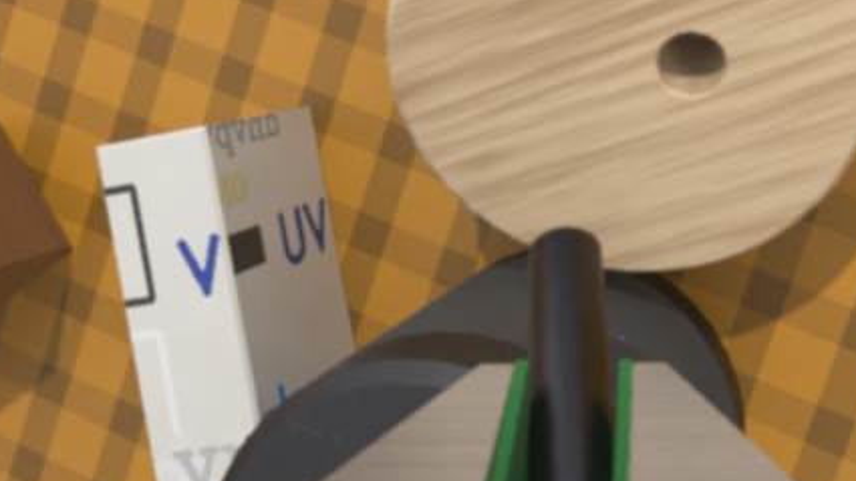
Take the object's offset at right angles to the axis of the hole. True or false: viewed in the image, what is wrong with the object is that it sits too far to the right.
False
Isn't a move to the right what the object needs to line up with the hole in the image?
Yes
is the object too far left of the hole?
yes
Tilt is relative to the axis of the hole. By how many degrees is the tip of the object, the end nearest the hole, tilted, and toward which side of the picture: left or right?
11° to the left
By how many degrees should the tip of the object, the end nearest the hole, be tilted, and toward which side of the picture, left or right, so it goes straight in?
11° to the right
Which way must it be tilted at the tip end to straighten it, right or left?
right
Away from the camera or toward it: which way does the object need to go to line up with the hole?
toward
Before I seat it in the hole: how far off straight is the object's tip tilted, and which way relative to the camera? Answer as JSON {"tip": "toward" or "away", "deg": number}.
{"tip": "toward", "deg": 11}
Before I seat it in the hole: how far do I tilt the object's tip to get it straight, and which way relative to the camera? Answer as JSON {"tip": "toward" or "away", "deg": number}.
{"tip": "away", "deg": 11}
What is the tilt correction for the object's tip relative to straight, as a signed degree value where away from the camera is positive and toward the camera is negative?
+11°
